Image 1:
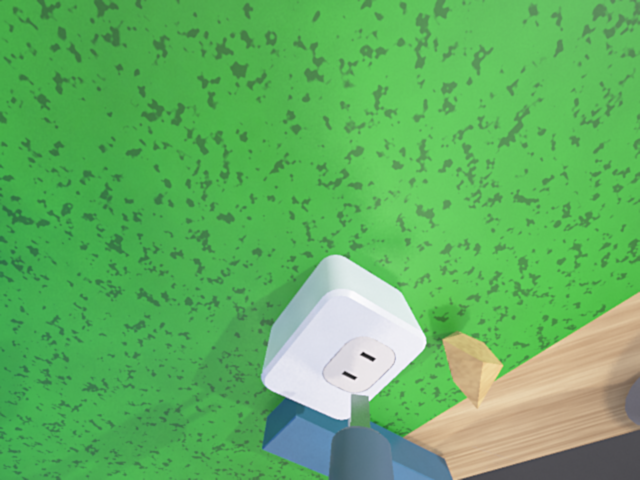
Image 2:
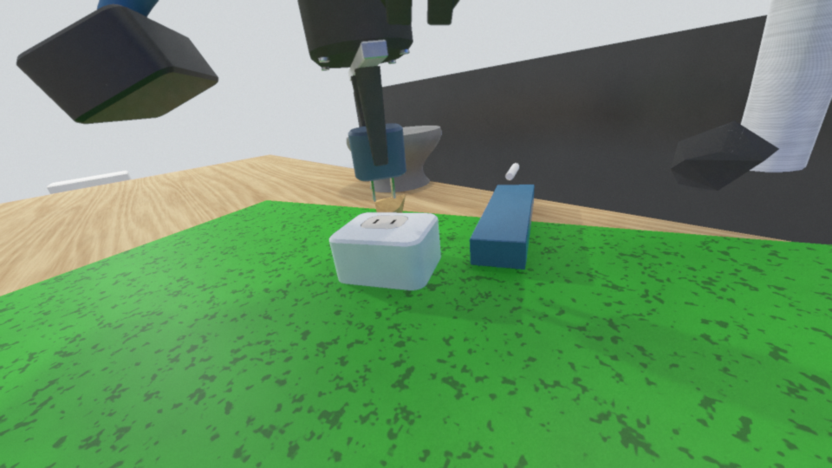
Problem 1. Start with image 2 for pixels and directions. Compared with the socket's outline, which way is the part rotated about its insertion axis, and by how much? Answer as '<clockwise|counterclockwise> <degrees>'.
counterclockwise 34
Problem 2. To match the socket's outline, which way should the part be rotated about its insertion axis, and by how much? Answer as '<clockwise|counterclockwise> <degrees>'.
clockwise 34
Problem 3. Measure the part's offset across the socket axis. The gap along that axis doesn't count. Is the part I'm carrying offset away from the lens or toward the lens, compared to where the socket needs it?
It's offset toward the lens.
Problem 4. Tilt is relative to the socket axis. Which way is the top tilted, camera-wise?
Toward the camera.
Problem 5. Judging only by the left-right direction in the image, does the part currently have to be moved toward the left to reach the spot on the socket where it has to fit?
Yes
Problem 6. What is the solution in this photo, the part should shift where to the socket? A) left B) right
A
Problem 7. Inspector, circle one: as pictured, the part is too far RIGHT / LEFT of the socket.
Right
